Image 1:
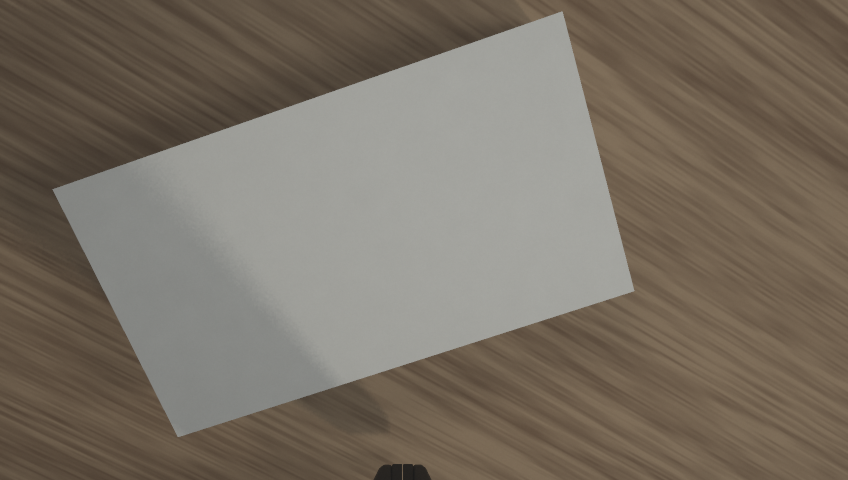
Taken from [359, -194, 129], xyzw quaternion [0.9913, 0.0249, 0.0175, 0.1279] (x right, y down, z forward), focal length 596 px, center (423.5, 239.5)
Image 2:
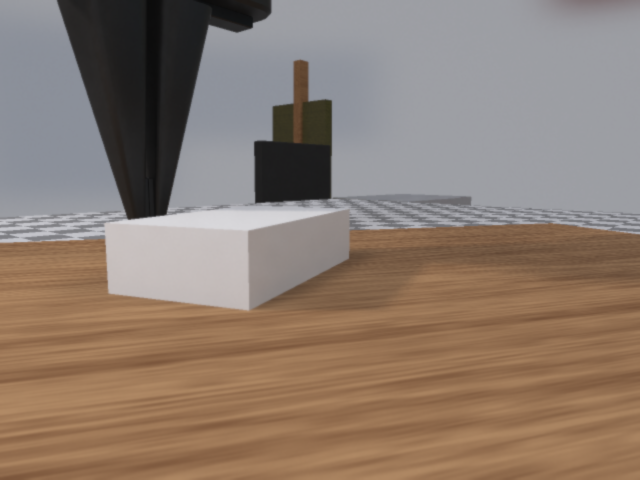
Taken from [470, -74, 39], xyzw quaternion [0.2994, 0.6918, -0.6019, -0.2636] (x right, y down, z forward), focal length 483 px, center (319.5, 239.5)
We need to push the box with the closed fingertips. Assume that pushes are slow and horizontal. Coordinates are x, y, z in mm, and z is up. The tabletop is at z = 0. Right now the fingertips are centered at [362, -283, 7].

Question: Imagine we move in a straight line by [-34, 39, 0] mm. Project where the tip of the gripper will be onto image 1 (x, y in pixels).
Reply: [254, 312]

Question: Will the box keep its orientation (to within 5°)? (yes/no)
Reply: no
